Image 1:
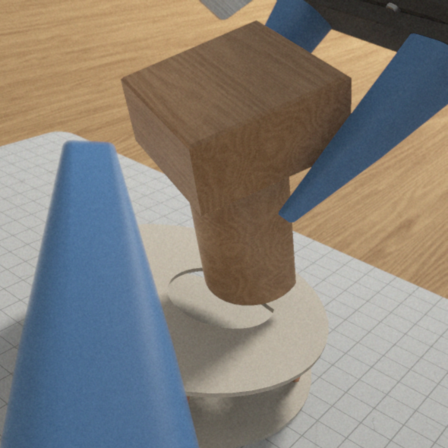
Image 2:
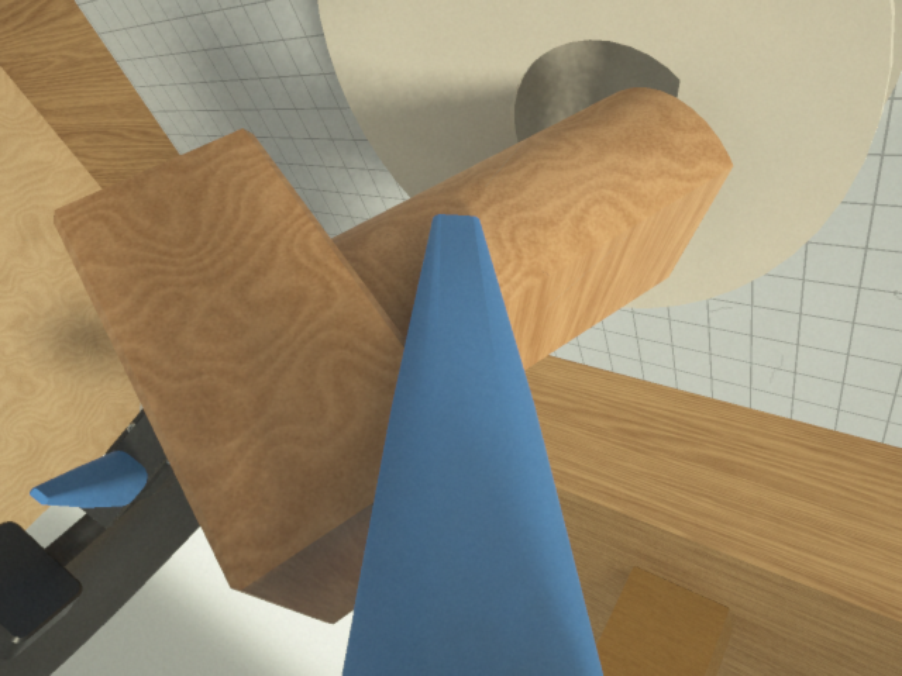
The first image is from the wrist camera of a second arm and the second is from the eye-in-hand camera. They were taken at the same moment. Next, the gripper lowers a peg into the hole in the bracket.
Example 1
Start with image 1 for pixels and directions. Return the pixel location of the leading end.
(251, 270)
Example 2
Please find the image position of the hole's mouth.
(220, 296)
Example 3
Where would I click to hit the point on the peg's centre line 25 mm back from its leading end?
(245, 229)
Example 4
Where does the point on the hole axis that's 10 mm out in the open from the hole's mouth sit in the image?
(224, 277)
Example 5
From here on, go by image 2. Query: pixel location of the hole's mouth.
(602, 147)
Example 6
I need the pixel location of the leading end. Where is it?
(654, 190)
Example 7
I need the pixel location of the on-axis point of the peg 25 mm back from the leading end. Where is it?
(560, 245)
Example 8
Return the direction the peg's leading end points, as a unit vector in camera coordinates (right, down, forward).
[0.82, -0.50, 0.28]
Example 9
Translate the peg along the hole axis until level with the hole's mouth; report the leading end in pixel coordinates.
(671, 165)
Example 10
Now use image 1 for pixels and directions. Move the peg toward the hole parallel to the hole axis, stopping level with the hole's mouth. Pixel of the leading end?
(246, 287)
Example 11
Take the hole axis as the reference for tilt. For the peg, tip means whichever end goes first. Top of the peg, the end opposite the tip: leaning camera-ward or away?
Camera-ward
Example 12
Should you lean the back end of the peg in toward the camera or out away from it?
away
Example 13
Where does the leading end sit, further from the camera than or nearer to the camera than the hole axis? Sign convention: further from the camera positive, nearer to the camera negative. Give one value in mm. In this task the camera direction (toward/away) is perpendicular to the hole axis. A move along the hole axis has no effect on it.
+12.0
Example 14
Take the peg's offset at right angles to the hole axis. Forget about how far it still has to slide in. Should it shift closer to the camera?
Yes
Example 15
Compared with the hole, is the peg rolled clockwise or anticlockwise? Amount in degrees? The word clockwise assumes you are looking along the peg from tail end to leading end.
13 degrees clockwise
